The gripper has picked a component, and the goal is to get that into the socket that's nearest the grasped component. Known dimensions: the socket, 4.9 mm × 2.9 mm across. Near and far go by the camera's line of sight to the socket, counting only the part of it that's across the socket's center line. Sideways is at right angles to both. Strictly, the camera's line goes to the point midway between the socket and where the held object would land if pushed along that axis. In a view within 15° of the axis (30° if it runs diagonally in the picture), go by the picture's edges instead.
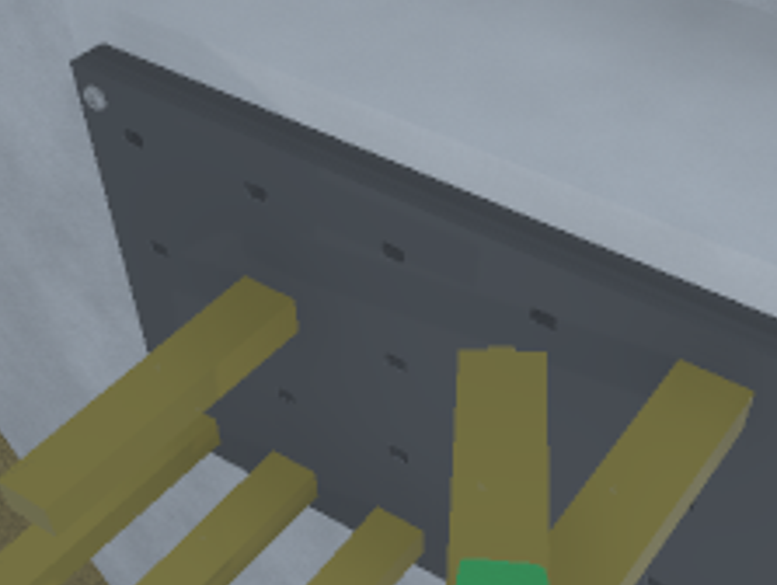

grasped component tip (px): (501,352)
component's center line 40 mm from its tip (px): (498,534)
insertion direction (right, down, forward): [0.54, -0.64, 0.54]
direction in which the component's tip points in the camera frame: [0.03, -0.69, 0.72]
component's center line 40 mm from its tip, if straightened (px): (345,518)
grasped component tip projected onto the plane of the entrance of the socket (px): (556,293)

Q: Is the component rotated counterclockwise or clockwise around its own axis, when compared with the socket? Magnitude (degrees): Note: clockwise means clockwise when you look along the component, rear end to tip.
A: Can't tell exactly from this view: probably between 4° clockwise and 42° counterclockwise. A closer look or another angle would help.

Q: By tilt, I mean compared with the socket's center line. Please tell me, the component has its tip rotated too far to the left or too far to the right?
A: Too far to the left.

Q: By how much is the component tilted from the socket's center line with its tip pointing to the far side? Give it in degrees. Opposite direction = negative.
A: 22

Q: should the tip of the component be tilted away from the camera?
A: no

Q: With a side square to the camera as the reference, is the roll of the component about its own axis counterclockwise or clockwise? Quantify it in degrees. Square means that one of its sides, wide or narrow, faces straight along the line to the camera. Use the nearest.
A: Hard to tell from this view: somewhere between 31° clockwise and 15° counterclockwise. A closer look or another angle would help.

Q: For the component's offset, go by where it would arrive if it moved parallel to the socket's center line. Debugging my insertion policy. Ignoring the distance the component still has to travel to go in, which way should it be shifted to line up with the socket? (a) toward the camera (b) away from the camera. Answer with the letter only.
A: b

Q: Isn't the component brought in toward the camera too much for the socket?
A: Yes
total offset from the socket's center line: 6.9 mm
